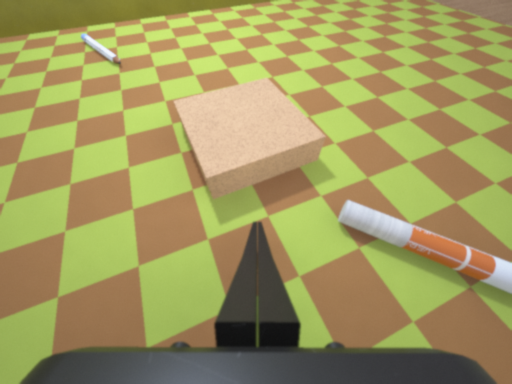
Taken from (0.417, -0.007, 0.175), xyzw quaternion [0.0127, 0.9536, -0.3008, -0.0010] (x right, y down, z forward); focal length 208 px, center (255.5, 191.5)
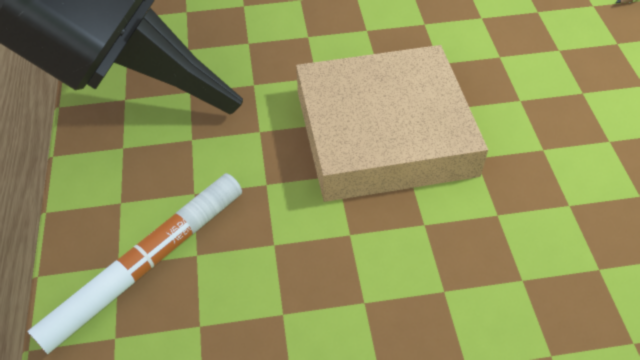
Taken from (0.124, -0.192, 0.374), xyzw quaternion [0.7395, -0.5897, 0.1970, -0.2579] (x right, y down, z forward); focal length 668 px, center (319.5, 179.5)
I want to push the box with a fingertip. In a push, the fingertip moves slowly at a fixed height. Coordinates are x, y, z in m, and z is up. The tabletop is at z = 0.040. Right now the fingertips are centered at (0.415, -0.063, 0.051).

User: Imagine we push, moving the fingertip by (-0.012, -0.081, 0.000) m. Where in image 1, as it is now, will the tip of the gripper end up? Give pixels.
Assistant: (268, 144)

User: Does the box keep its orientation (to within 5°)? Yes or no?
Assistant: No

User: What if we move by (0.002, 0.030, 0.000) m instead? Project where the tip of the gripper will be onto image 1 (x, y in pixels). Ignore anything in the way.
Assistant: (254, 282)

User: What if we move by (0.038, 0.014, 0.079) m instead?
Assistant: (127, 164)

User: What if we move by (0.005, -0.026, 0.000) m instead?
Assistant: (248, 197)
